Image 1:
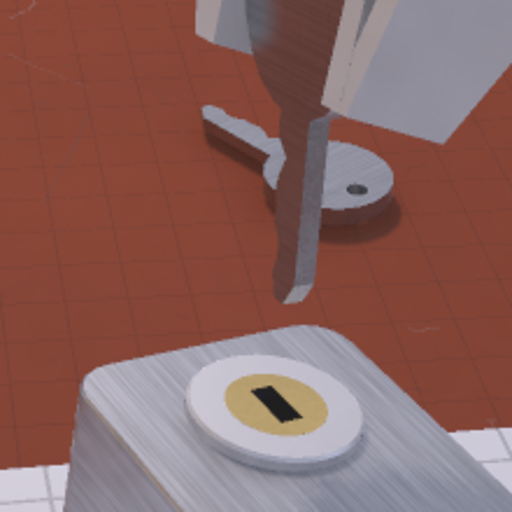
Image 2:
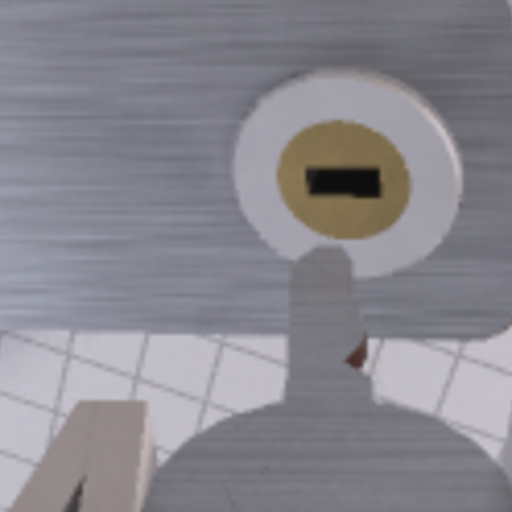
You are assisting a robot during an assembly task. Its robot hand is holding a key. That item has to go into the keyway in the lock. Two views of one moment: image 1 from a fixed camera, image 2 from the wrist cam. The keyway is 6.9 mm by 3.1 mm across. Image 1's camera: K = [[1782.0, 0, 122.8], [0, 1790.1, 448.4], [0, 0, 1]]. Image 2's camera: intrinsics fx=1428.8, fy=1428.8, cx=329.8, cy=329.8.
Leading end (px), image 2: [330, 257]
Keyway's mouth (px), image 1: [276, 404]
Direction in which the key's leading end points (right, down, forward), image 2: [0.00, -0.57, 0.82]
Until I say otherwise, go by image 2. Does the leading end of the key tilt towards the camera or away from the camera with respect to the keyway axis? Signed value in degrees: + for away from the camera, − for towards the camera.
3.7
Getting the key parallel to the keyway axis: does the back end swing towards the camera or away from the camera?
Away
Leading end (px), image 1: [288, 299]
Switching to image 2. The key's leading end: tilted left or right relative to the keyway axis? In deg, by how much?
Left, 9.9 degrees
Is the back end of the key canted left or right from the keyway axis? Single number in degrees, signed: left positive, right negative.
-9.9
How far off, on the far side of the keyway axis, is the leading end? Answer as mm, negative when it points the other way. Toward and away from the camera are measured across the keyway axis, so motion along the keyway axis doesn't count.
-0.9
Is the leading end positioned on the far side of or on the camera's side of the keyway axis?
Camera's side
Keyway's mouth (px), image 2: [343, 181]
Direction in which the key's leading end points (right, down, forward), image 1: [-0.04, 0.89, 0.46]
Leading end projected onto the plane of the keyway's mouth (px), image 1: [266, 398]
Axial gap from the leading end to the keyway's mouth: 13.7 mm
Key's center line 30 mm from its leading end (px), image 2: [330, 498]
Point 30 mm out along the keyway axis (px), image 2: [272, 378]
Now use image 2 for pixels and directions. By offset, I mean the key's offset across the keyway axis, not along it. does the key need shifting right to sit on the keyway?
no
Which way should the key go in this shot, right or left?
It should go left.
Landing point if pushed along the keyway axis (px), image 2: [358, 177]
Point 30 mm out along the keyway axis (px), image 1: [325, 177]
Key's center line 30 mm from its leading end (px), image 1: [311, 35]
